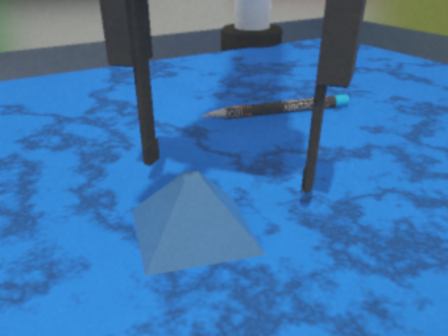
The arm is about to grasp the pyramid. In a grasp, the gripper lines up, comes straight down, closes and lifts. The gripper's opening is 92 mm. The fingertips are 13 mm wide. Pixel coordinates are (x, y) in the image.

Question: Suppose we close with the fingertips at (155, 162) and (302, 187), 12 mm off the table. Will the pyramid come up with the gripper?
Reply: No.
